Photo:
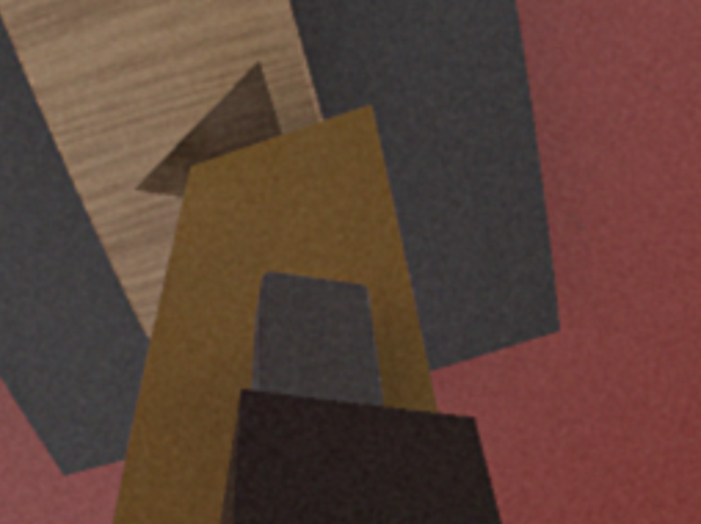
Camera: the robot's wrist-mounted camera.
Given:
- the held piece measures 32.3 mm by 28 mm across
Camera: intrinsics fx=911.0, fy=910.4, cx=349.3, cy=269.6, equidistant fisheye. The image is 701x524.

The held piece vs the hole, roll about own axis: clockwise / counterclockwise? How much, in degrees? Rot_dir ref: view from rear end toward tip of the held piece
Clockwise, 25 deg

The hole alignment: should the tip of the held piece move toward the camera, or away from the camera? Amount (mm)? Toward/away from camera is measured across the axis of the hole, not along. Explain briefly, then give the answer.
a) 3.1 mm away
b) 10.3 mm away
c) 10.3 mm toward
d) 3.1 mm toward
Tip at [298, 182], hole at [233, 158]
Gap along the axis ≈ 7.7 mm
Pushed straight in, it lands at [293, 162]
Its miss has a component of 15.6 px away from the camera
Scale that way ≈ 4.96 px/mm
Offset = 15.6 / 4.96 = 3.1 mm
=> d

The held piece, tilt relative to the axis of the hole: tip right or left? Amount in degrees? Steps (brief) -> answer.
Tip at [298, 182]
20 mm back along its center line: [299, 238]
If it were straight, that would be at [315, 246]
The difference has a component of 14.3 px left
At about 6.57 px/mm, that's 14.3 / 6.57 = 2.2 mm
Its rear end leans asin(2.2 / 20) = 6° that way, so its tip points right
=> Right, 6 deg

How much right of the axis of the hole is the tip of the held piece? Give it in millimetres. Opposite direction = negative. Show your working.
Tip at [298, 182], hole at [233, 158]
Gap along the axis ≈ 7.7 mm
Pushed straight in, it lands at [293, 162]
Its miss has a component of 57.7 px right
Scale that way ≈ 5.64 px/mm
Offset = 57.7 / 5.64 = 10.2 mm
=> 10.2

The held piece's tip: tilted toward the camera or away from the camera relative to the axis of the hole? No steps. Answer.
Away

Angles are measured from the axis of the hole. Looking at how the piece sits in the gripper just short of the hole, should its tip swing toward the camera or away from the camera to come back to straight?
Its tip should swing 5° toward the camera.
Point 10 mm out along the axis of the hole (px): [237, 185]
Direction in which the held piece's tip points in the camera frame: [-0.05, -0.51, 0.86]
